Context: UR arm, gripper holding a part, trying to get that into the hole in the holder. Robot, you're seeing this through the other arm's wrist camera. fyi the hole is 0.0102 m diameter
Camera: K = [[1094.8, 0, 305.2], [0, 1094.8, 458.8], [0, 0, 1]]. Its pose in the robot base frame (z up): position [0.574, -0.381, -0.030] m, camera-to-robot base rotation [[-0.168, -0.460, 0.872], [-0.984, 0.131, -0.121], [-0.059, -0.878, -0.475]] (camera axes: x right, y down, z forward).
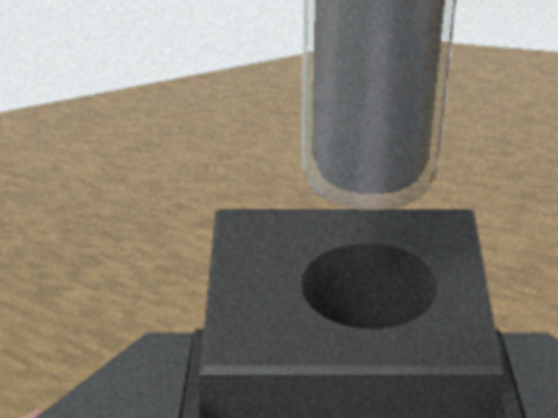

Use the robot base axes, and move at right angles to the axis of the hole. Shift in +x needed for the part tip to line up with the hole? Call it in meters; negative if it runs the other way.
0.0011
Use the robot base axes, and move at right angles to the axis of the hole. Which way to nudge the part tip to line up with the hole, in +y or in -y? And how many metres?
0.0007 m -y
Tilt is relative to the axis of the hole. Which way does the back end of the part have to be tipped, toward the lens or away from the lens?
Toward the lens
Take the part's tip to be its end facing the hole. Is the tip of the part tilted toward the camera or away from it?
toward
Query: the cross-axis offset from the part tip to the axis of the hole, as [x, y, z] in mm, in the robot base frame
[1.1, -0.7, 0.4]
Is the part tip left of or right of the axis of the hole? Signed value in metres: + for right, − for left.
-0.0004
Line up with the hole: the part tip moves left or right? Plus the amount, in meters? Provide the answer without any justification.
0.0004 m right
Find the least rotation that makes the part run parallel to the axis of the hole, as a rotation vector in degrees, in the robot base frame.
[-1, -2, 0]
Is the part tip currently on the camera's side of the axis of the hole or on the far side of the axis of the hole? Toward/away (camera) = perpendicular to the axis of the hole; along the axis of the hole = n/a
Camera's side
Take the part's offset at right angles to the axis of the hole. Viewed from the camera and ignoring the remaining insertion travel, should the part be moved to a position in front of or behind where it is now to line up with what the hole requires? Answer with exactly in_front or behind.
behind
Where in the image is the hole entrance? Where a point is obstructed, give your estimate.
(369, 284)
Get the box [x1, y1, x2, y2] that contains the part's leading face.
[308, 145, 430, 210]
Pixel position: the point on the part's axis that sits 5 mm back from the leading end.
(373, 107)
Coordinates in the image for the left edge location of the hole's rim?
(301, 281)
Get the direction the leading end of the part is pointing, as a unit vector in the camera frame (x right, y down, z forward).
[-0.01, 0.70, 0.71]
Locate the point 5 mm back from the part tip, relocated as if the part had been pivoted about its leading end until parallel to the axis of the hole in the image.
(372, 108)
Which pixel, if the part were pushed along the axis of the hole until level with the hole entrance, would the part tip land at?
(363, 295)
